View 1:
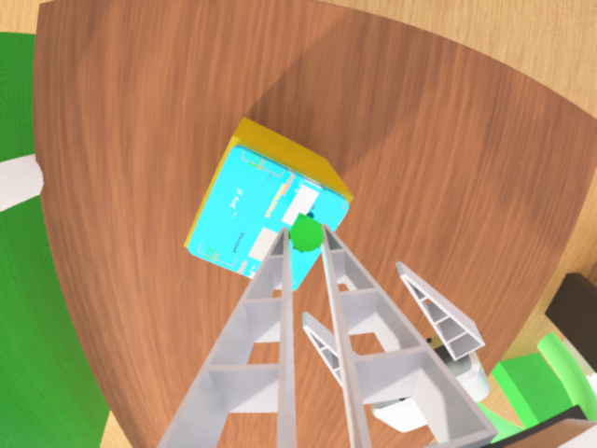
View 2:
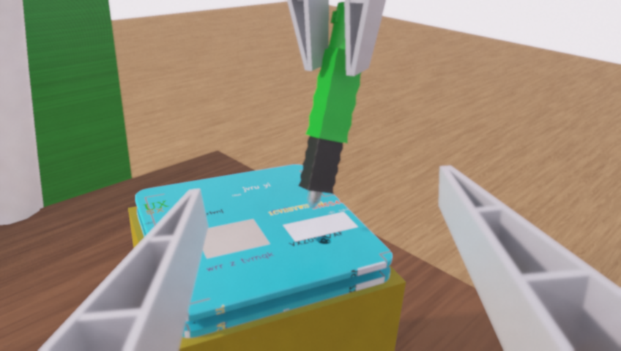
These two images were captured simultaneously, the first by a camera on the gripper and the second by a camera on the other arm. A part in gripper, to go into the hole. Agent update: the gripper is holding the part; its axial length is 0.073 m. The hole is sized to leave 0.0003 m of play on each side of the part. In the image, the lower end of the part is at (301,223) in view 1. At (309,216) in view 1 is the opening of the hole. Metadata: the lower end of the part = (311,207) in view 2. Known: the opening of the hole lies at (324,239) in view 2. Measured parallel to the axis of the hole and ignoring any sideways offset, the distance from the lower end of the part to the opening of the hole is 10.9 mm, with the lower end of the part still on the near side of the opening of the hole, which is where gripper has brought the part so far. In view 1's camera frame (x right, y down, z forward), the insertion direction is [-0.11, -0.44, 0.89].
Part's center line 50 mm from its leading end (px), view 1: (304,230)
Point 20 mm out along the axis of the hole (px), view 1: (314,231)
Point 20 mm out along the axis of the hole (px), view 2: (327,192)
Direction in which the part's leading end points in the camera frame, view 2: [-0.20, 0.97, 0.10]
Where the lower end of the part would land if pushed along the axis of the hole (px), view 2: (310,232)
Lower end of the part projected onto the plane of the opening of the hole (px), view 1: (299,216)
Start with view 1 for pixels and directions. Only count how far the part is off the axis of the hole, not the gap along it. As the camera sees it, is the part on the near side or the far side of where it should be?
the near side
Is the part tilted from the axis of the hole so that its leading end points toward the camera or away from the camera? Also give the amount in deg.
Away, 23°
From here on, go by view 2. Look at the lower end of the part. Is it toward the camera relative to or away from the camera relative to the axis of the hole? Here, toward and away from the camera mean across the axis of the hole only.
Away
